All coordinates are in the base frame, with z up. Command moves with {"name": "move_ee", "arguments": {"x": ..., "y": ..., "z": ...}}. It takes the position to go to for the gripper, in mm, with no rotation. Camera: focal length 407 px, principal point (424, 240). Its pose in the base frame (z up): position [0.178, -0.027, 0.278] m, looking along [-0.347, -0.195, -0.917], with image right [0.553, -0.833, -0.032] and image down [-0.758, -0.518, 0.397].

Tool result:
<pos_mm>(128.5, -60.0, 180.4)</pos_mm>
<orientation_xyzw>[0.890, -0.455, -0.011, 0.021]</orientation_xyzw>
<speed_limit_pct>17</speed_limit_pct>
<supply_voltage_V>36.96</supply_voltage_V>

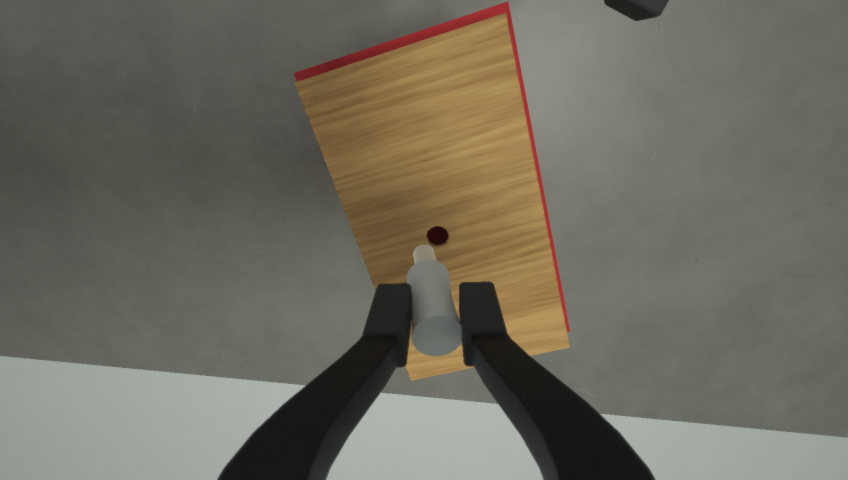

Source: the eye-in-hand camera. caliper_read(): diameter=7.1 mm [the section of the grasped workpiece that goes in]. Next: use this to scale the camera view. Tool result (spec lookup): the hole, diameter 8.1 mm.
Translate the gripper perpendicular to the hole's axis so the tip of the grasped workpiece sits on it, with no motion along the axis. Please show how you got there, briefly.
Now at (128.5, -60.0, 180.4)
Move by (2.4, -3.9, 0.0)
x: 128.5 + 2.4 = 130.9
y: -60.0 - 3.9 = -63.9
z: 180.4 + 0.0 = 180.4
=> {"name": "move_ee", "arguments": {"x": 130.9, "y": -63.9, "z": 180.4}}
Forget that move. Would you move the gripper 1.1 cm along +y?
{"name": "move_ee", "arguments": {"x": 128.5, "y": -49.0, "z": 180.4}}
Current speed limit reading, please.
17%
